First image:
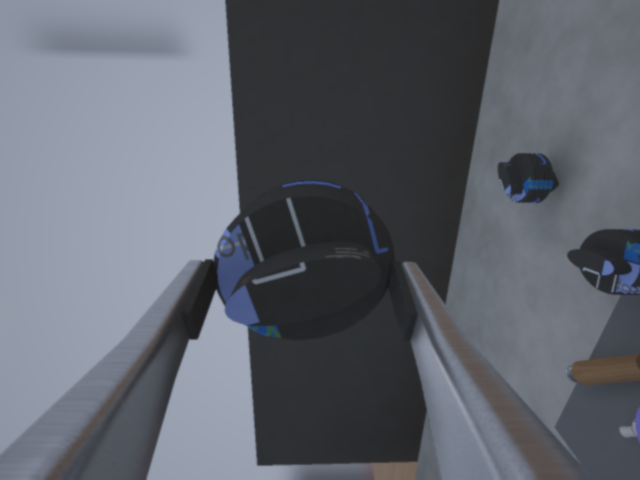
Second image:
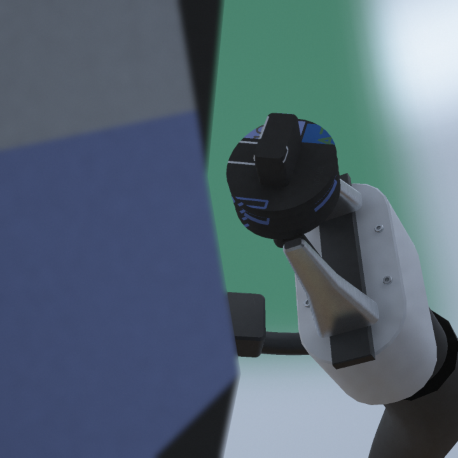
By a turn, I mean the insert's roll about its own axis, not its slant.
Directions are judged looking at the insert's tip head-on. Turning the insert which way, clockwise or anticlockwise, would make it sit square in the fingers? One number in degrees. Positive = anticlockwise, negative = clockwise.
17.1
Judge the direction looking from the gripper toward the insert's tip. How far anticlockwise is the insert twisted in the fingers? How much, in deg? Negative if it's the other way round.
17.1
